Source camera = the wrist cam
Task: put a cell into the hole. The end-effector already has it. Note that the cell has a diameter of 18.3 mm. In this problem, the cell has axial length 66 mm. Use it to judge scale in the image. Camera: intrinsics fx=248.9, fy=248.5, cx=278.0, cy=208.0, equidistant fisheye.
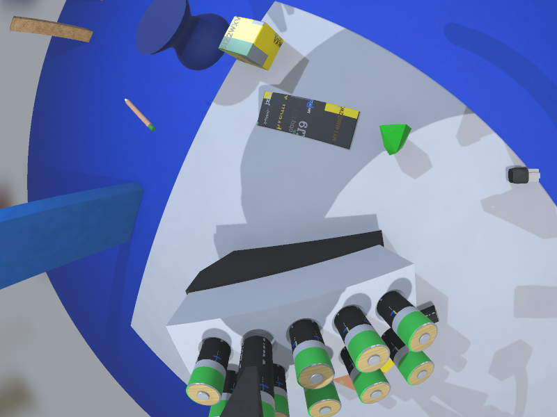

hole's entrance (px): x=259, y=344
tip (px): x=257, y=347
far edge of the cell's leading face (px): x=256, y=358
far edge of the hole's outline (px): x=258, y=355
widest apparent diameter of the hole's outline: 31 px
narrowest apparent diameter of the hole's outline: 24 px
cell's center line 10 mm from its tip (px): x=256, y=357
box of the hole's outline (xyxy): [243, 331, 274, 355]
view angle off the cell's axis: 37.4 degrees
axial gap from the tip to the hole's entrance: 0.0024 m
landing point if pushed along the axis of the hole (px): x=257, y=344

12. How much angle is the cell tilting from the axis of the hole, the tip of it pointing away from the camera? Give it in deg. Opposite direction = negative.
0.0
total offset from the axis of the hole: 0.0015 m
